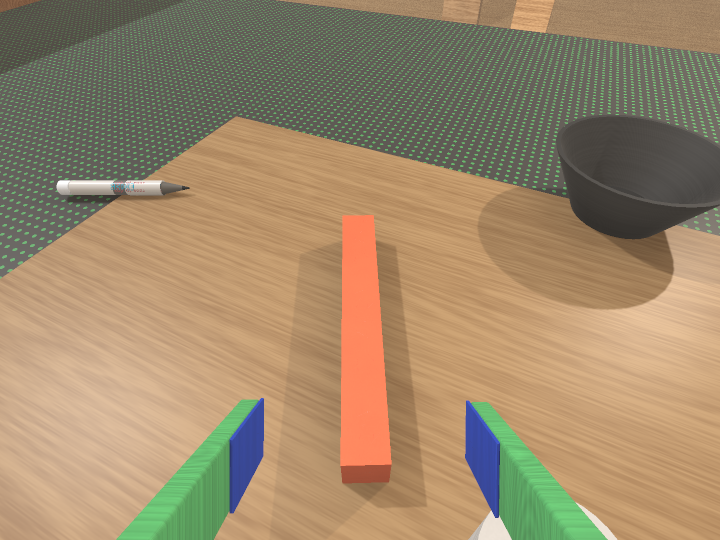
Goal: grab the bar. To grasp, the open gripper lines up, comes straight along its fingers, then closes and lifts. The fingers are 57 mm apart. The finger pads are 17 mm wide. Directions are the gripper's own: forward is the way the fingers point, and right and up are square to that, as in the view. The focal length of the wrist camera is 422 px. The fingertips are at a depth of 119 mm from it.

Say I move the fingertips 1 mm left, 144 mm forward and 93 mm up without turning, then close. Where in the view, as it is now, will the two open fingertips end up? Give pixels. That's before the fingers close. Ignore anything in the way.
(318, 186) and (410, 186)

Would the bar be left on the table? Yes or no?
Yes

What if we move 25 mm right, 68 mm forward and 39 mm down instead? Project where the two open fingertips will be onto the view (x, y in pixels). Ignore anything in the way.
(355, 454) and (483, 456)

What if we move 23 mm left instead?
(183, 425) and (383, 428)

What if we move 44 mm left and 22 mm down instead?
(110, 501) and (308, 504)

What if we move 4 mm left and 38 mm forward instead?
(277, 387) and (430, 389)

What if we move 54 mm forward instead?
(295, 375) and (434, 376)

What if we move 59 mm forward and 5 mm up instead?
(297, 360) and (432, 362)

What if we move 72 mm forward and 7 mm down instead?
(301, 379) and (427, 380)
